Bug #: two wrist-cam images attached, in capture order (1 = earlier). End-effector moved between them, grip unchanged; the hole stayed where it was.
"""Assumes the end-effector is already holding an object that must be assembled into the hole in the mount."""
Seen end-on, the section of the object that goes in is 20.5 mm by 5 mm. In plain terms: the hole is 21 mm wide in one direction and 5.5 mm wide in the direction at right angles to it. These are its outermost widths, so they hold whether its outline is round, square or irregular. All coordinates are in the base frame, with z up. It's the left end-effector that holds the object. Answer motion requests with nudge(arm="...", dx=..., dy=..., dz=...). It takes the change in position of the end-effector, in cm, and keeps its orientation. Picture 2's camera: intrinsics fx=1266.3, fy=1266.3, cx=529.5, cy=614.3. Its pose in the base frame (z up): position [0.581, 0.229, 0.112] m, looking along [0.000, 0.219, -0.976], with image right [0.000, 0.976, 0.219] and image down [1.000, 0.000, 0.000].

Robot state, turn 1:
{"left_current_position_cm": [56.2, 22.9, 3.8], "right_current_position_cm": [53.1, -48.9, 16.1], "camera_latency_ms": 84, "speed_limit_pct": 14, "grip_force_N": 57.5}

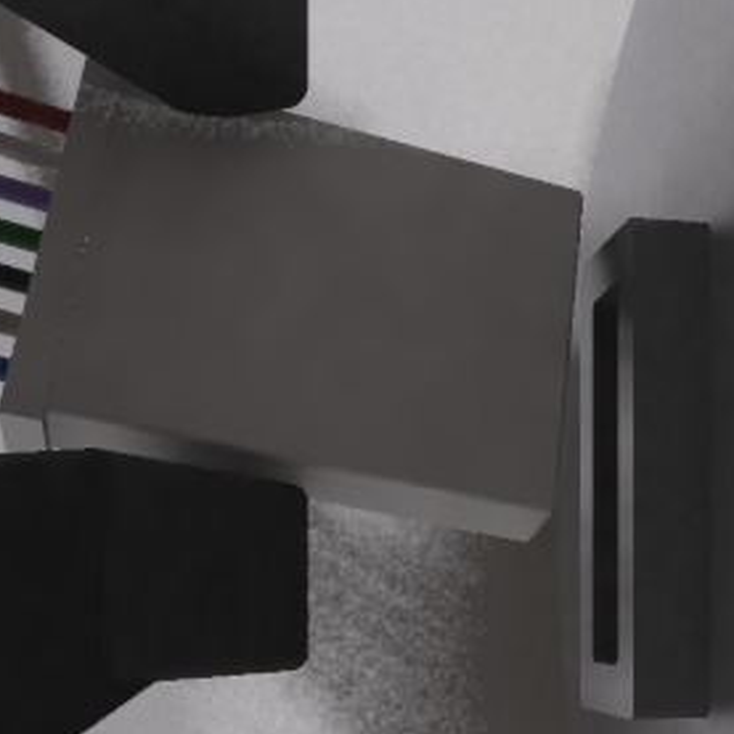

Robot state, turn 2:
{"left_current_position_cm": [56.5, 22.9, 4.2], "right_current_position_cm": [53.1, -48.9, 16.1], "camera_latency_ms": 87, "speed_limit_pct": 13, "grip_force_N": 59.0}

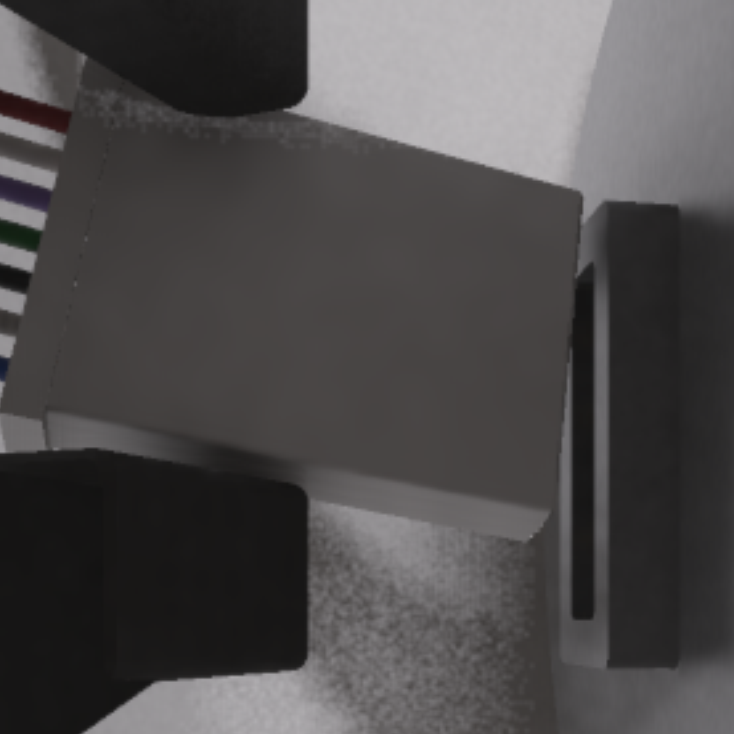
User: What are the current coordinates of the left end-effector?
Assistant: [56.5, 22.9, 4.2]
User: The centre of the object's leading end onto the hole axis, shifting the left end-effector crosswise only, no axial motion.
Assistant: nudge(arm="left", dx=0.4, dy=0.0, dz=-0.3)
